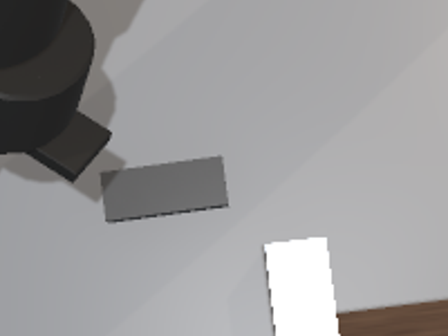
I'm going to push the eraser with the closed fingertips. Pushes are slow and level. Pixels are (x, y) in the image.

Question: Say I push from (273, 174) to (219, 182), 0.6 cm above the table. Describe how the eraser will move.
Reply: It slides along with almost no turn.

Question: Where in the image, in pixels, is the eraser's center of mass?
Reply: (165, 189)

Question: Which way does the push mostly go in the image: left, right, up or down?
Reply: left
